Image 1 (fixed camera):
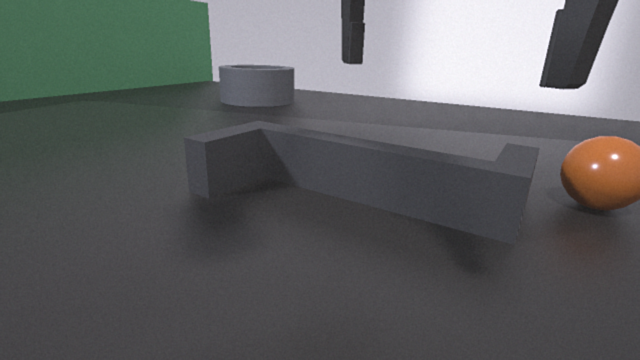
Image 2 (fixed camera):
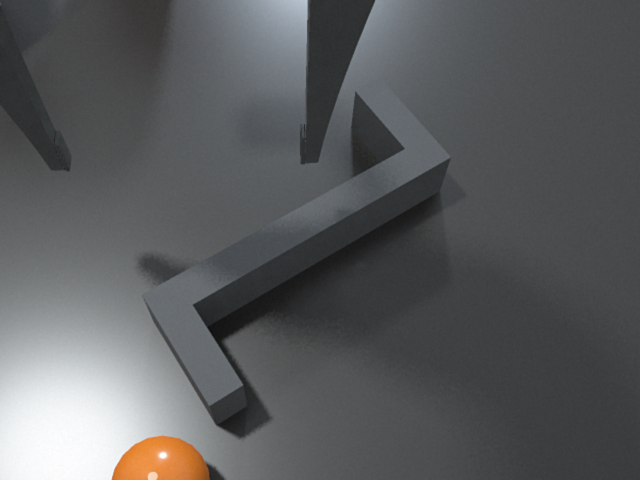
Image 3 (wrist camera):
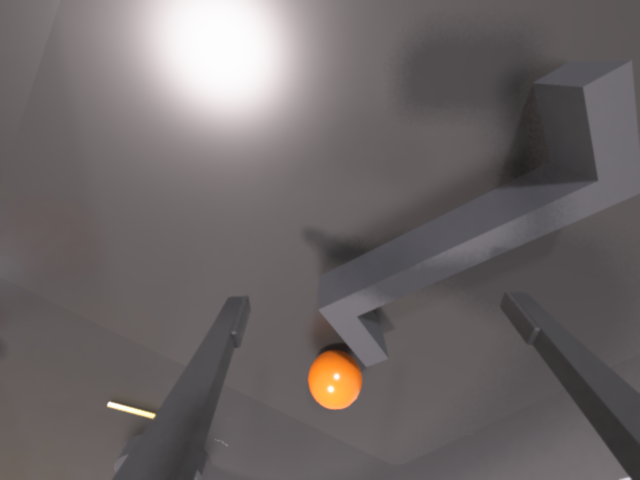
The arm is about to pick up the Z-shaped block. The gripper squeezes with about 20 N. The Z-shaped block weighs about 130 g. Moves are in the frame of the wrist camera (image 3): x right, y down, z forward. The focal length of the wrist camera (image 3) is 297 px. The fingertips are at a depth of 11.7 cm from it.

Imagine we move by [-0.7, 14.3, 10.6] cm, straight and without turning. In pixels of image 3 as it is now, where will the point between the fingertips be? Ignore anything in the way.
[339, 461]

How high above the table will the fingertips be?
5.4 cm

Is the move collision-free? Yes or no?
Yes

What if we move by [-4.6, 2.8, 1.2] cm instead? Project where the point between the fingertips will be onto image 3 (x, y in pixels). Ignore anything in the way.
[262, 357]

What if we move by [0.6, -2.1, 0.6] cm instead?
[386, 246]
